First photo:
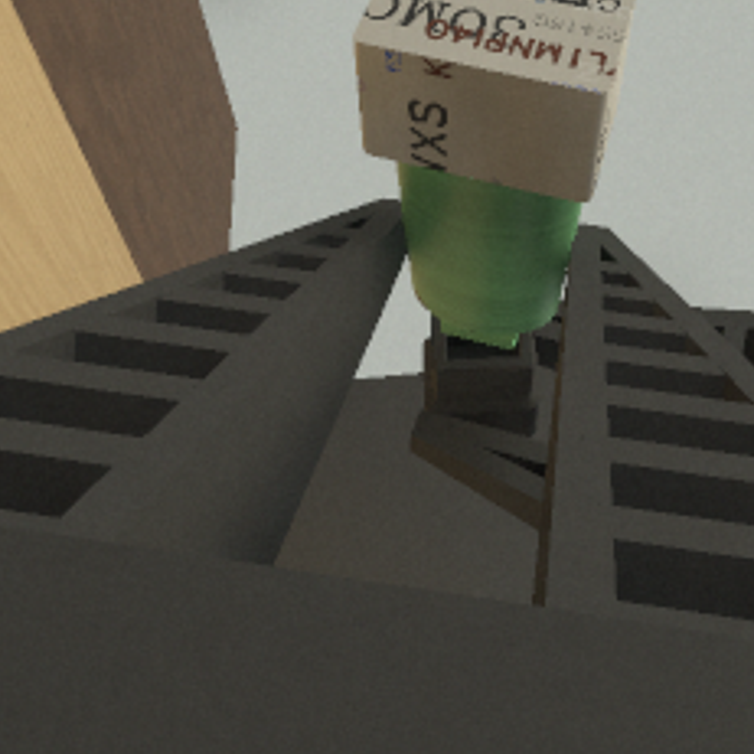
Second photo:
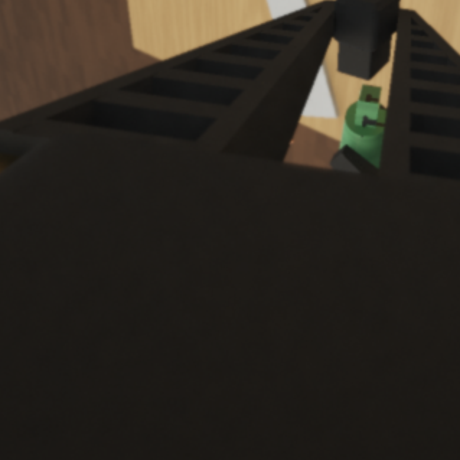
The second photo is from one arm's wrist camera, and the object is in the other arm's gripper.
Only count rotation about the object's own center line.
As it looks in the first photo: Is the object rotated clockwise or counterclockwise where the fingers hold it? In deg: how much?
Clockwise, 7 deg
